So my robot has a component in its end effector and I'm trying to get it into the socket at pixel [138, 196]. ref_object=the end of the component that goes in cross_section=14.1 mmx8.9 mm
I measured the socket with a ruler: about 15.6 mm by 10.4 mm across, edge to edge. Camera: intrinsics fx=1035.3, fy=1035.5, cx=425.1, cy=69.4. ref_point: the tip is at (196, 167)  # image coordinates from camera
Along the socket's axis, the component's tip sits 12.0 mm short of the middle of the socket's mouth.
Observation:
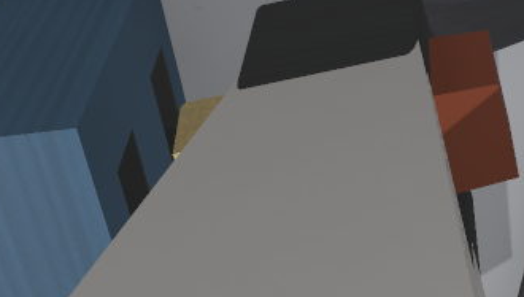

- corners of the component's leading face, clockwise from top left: (180, 107), (217, 178), (211, 226), (172, 154)
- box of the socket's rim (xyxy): [117, 130, 157, 262]
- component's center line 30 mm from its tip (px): (426, 120)
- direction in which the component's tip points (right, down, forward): [-0.97, 0.20, 0.09]
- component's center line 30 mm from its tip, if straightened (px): (430, 140)
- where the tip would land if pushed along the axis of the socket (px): (102, 178)

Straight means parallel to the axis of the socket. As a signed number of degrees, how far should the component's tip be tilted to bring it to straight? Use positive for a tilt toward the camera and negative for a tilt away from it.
+6°

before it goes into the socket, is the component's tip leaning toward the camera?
no

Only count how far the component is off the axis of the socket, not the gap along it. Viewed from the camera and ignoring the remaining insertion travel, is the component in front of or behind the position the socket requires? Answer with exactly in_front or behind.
in_front

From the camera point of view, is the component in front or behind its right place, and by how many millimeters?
In front, 15.5 mm

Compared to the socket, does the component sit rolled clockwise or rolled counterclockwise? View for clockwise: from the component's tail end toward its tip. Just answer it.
counterclockwise

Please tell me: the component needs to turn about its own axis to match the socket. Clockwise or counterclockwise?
clockwise

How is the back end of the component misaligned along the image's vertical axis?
Tilted up

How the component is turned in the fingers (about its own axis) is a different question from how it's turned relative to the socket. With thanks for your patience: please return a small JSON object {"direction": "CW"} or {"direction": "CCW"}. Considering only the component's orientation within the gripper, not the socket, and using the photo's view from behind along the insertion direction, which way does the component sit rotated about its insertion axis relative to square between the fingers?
{"direction": "CCW"}
